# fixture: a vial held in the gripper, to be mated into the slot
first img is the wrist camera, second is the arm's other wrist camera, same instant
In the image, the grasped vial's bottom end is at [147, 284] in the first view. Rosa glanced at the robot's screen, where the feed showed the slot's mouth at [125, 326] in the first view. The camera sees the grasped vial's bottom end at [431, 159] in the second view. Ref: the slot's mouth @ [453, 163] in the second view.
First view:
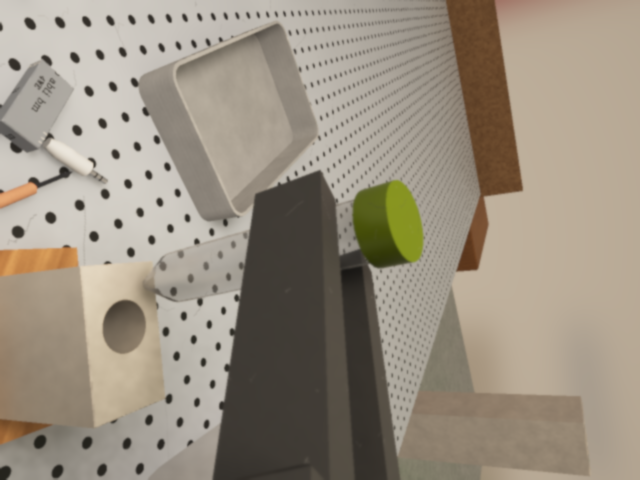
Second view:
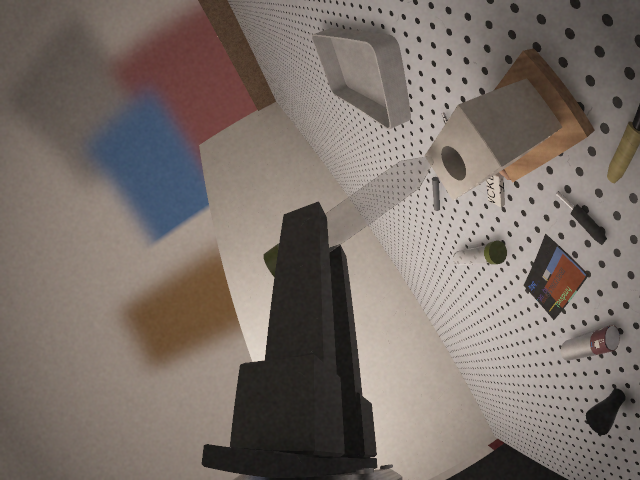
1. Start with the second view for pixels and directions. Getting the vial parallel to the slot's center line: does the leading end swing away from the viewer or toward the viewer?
away
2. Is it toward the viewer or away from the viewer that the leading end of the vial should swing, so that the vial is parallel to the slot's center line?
away
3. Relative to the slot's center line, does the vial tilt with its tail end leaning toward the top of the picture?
no
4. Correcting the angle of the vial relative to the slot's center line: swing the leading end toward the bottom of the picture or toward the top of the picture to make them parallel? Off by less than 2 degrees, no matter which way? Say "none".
down
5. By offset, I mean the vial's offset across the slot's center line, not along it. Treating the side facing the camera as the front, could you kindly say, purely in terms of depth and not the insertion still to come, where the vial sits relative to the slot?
Behind it
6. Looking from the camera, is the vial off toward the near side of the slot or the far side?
Far side
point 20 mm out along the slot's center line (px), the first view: [161, 325]
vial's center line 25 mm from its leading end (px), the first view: [187, 274]
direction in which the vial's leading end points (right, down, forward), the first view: [-0.82, 0.20, 0.53]
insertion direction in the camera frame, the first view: [-0.88, 0.11, 0.45]
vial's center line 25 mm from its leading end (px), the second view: [401, 180]
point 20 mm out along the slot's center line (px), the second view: [427, 177]
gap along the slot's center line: 2 mm
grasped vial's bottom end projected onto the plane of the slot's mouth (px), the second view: [433, 158]
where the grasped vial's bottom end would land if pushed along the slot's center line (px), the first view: [143, 284]
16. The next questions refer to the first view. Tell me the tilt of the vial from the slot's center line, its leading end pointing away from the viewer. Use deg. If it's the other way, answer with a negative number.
6.2
